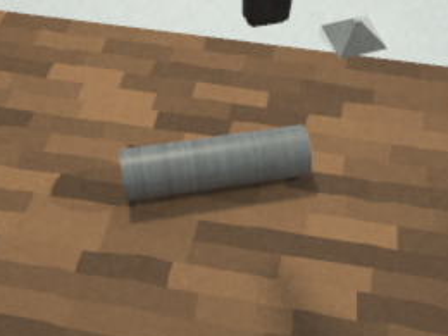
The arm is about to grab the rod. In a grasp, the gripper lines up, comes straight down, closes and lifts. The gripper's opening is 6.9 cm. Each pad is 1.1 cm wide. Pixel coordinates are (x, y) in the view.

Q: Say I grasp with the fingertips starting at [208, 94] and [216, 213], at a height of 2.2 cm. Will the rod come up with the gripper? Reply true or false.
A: false
